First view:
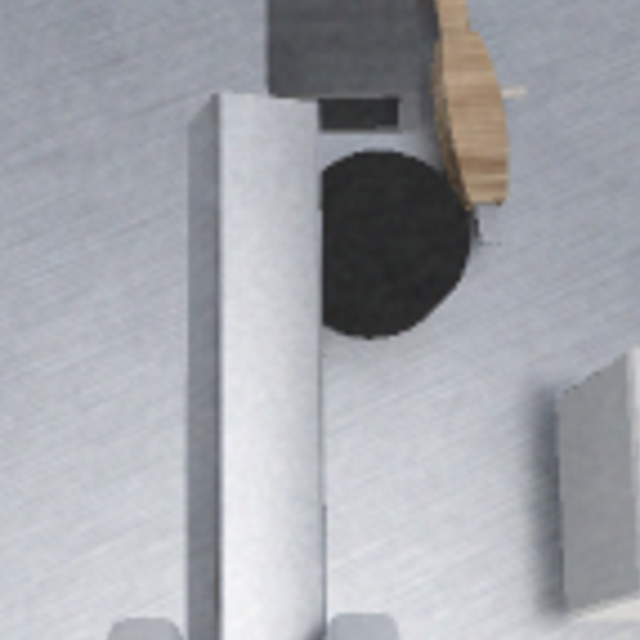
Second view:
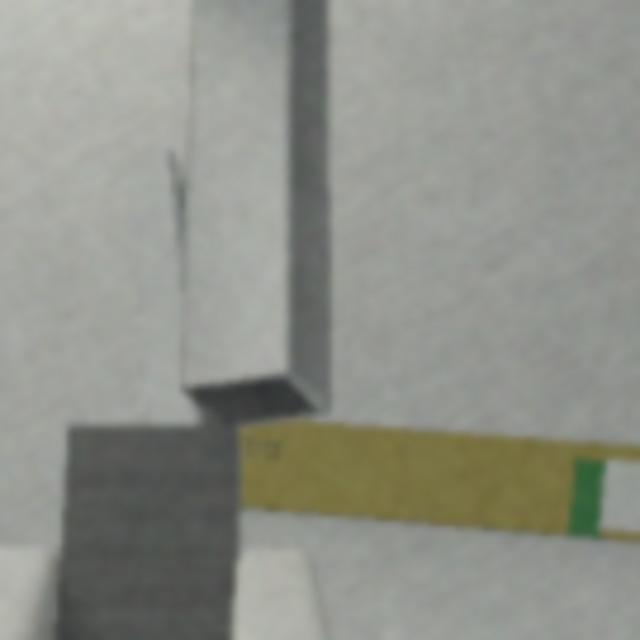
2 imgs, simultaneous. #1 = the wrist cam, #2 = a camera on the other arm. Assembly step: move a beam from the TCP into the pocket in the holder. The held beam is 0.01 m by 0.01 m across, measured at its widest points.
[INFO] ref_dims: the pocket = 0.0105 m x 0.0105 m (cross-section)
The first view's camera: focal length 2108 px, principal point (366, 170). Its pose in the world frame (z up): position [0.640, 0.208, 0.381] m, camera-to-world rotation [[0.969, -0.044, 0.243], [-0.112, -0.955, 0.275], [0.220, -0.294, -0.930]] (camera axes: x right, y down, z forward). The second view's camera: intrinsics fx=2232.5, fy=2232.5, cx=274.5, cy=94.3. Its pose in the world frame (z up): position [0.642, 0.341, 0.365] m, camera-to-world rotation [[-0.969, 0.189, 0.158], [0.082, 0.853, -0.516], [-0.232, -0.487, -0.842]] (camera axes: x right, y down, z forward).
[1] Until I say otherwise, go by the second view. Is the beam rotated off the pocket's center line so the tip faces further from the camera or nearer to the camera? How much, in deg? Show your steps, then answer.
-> Tip at (256, 401)
30 mm back along its center line: (260, 88)
If it were straight, that would be at (260, 94)
The difference has a component of 6.2 px nearer to the camera
At about 5.95 px/mm, that's 6.2 / 5.95 = 1.0 mm
Its rear end leans asin(1.0 / 30) = 2° that way, so its tip points further from the camera
Answer: 2° further
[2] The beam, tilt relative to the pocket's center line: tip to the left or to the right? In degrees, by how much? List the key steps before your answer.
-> Tip at (256, 401)
30 mm back along its center line: (260, 88)
If it were straight, that would be at (260, 94)
The difference has a component of 0.1 px to the left
At about 11.16 px/mm, that's 0.1 / 11.16 = 0.0 mm
Its rear end leans asin(0.0 / 30) = 0° that way
Answer: 0°
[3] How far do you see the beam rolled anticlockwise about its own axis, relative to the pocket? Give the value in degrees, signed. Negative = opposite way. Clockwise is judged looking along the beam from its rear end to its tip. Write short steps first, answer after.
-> Across its tip, its midline runs from (200, 409) to (312, 393)
Matched to the pocket, that would run from (195, 401) to (316, 401)
So it's rolled about 21° clockwise
Answer: -21
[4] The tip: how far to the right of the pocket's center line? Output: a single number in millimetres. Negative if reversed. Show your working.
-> Tip at (256, 401), pocket at (157, 458)
Gap along the axis ≈ 2.0 mm
Pushed straight in, it lands at (256, 423)
Its miss has a component of 97.3 px to the right
Scale that way ≈ 11.96 px/mm
Offset = 97.3 / 11.96 = 8.1 mm
Answer: 8.1
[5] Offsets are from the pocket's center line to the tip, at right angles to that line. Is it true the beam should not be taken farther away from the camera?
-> No
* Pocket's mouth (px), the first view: (344, 114)
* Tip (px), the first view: (252, 113)
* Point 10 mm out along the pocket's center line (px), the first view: (346, 214)
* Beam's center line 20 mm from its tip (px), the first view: (254, 323)
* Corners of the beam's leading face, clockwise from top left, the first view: (217, 91), (321, 102), (286, 134), (185, 124)
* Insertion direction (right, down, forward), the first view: [-0.02, -0.97, 0.26]
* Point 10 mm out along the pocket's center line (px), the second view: (161, 352)
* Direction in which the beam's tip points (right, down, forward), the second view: [-0.01, 0.87, -0.50]
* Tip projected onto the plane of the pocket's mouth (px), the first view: (252, 93)
